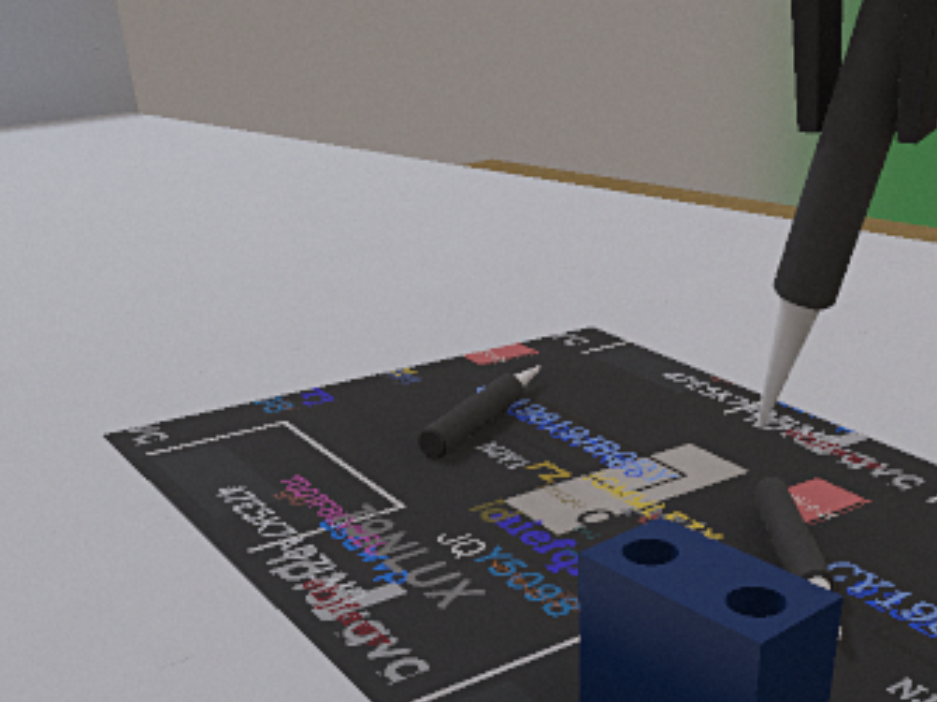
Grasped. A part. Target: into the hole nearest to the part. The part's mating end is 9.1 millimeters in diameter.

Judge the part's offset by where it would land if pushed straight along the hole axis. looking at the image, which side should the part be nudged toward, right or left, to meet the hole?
right
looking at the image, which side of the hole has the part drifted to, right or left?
left
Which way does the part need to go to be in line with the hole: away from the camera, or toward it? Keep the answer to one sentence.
It needs to go toward the camera.
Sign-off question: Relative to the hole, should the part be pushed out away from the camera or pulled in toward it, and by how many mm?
In toward the camera, 2.6 mm
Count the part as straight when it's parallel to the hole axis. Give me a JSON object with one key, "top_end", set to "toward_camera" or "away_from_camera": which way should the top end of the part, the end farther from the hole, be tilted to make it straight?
{"top_end": "away_from_camera"}
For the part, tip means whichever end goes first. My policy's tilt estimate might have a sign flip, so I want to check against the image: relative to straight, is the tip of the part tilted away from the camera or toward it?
The tip is tilted away from the camera.
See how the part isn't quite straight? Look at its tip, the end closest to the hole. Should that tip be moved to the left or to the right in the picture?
Right
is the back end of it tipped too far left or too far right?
right
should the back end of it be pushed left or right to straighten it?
left
